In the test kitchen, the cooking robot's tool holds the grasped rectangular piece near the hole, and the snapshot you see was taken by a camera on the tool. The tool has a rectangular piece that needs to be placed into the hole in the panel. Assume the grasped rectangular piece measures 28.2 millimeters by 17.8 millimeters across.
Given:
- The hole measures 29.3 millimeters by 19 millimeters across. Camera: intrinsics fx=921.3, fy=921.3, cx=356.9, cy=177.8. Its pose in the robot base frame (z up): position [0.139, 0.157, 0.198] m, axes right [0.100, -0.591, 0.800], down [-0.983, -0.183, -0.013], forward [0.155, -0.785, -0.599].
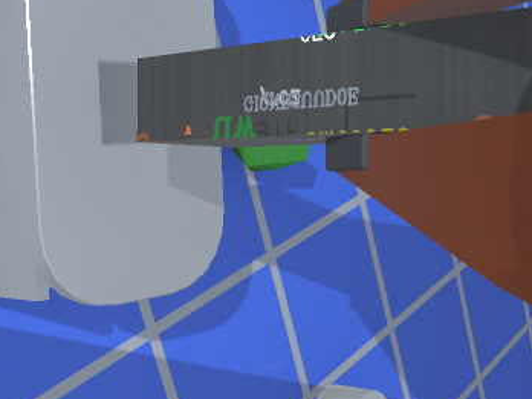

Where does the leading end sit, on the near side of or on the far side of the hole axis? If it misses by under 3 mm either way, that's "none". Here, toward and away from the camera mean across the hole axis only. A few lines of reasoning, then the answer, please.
Leading end at x=184, y=105, hole at x=150, y=103
Gap along the axis ≈ 22.0 mm
Pushed straight in, it lands at x=121, y=111
Its miss has a component of 29.6 px to the near side
Scale that way ≈ 3.22 px/mm
Offset = 29.6 / 3.22 = 9.2 mm
Final answer: near side
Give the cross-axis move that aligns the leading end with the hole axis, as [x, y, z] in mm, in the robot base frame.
[4.0, -8.4, 0.0]
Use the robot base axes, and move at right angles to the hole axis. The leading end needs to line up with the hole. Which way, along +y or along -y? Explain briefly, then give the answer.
Move toward the bottom of the picture ≈ -1.2 mm, along [-0.95, -0.31, 0.00]
Move to the far side ≈ 9.2 mm, along [0.31, -0.95, 0.00]
y: -1.2 × -0.31 + 9.2 × -0.95 = -8.4 mm
Final answer: -y
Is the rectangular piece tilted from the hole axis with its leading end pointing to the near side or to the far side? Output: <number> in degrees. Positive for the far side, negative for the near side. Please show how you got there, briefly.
If it were straight, the rectangular piece would be seen about 43° from end-on
It's seen about 41° from end-on
Its rear end leans 43 - 41 = 2° to the near side, so its leading end points to the far side
Final answer: +2
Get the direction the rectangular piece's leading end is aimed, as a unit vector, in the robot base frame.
[0.01, -0.02, -1.00]
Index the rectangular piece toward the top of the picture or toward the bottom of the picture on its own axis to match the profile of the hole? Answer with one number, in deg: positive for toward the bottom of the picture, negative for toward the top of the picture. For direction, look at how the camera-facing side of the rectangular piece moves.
+4
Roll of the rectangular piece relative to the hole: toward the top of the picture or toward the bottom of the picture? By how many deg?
4° up
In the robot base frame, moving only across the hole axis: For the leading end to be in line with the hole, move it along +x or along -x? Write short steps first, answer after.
Move toward the bottom of the picture ≈ -1.2 mm, along [-0.95, -0.31, 0.00]
Move to the far side ≈ 9.2 mm, along [0.31, -0.95, 0.00]
x: -1.2 × -0.95 + 9.2 × 0.31 = 4.0 mm
Final answer: +x
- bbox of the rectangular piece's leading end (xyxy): [137, 64, 227, 142]
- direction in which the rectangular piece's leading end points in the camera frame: [-0.79, 0.00, 0.62]
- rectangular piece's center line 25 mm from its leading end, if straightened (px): x=266, y=98
